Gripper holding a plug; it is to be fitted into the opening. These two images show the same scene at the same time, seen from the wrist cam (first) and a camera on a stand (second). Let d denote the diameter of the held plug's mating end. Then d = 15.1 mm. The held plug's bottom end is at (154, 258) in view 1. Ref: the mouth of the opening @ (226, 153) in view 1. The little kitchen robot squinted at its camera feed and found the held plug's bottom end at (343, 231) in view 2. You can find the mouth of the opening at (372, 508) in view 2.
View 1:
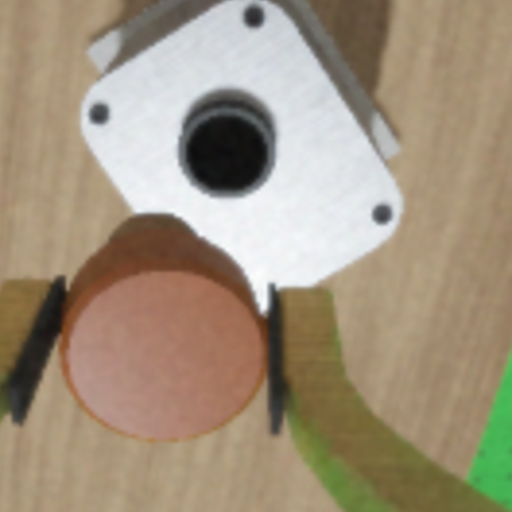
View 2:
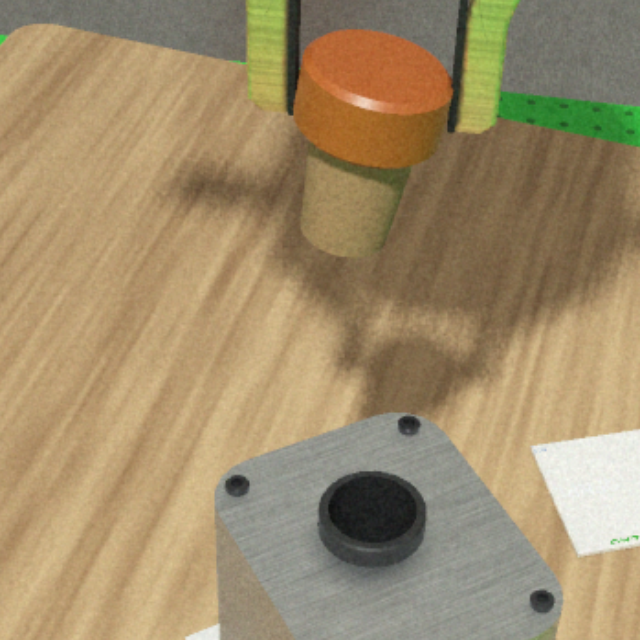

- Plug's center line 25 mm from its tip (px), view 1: (164, 344)
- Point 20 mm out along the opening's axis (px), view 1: (223, 190)
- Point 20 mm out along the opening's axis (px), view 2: (378, 428)
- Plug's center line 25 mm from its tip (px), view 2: (375, 87)
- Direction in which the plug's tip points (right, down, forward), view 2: [-0.26, 0.73, 0.63]
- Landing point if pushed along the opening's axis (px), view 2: (332, 487)
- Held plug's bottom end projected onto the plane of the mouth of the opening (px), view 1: (186, 132)

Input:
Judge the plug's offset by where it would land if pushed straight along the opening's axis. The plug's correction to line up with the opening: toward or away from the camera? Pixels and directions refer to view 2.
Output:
Toward

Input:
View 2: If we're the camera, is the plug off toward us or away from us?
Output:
away from us

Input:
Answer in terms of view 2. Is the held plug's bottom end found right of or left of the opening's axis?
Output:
Left

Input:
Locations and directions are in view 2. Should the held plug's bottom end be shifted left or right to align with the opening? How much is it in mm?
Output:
Right, 7.3 mm

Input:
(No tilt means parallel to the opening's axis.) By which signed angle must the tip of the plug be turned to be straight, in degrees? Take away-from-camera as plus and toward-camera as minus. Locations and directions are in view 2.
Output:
+3°

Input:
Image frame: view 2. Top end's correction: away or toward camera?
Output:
toward

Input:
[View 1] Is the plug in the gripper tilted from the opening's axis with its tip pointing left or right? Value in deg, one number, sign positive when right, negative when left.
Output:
-7

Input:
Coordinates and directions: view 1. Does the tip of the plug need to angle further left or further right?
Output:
Further right
